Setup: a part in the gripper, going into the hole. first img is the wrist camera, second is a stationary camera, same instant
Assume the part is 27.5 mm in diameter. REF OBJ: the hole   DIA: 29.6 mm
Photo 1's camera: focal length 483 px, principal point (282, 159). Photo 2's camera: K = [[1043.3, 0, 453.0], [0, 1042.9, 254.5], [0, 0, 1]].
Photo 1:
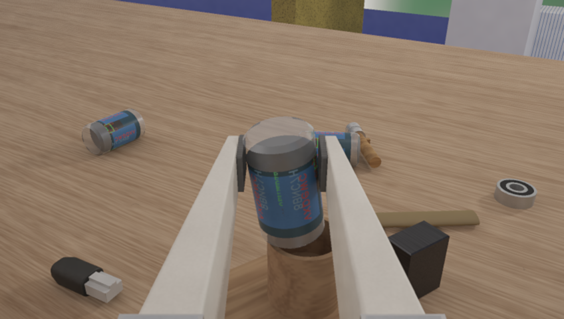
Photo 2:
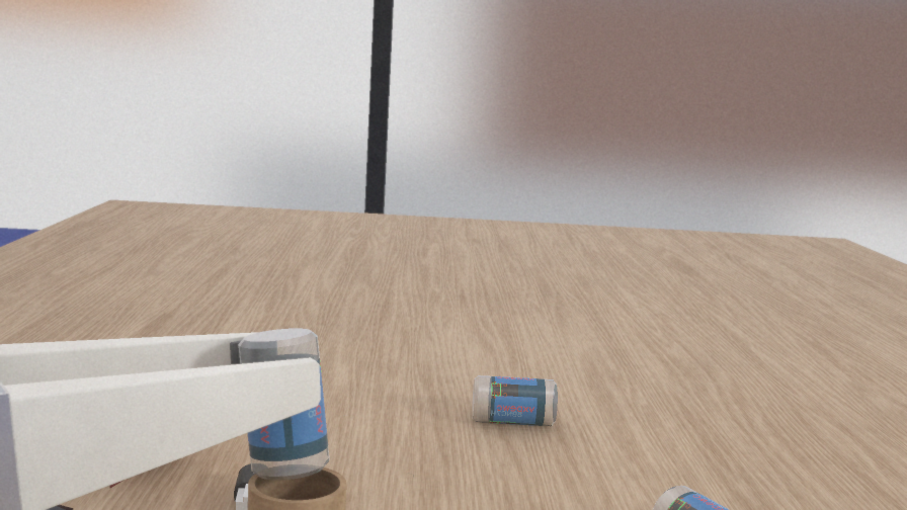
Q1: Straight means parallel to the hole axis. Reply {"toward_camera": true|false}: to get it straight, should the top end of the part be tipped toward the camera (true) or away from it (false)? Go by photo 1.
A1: {"toward_camera": false}

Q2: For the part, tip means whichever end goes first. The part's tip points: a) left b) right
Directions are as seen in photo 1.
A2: b

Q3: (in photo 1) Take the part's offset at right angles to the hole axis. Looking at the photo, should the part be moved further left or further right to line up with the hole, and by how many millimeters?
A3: Further right, 6.0 mm
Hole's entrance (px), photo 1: (306, 235)
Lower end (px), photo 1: (292, 229)
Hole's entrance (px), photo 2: (297, 482)
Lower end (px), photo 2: (291, 469)
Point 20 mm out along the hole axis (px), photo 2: (299, 428)
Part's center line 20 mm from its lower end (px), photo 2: (285, 414)
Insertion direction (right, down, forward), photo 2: [-0.06, 0.98, 0.18]
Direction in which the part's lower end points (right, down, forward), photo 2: [0.08, 0.99, 0.10]
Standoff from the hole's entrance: 2.7 mm
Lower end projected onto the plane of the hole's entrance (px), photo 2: (290, 476)
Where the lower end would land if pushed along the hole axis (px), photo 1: (292, 234)

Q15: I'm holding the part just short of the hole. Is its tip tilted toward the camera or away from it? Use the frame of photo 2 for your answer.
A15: Toward the camera.

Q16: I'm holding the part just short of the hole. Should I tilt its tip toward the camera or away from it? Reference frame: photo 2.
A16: Away from the camera.

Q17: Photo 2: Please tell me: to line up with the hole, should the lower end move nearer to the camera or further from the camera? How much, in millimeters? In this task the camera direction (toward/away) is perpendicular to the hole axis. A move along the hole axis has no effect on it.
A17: Nearer, 5.4 mm
